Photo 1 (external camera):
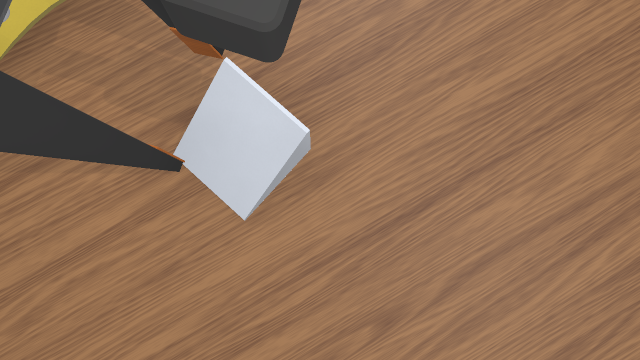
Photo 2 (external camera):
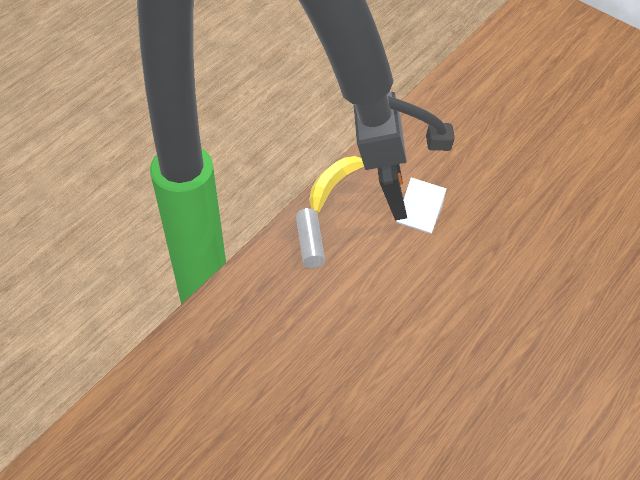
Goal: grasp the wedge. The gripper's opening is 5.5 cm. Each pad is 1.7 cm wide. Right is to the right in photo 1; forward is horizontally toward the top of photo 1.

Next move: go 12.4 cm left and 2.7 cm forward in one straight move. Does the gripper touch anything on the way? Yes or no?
Yes
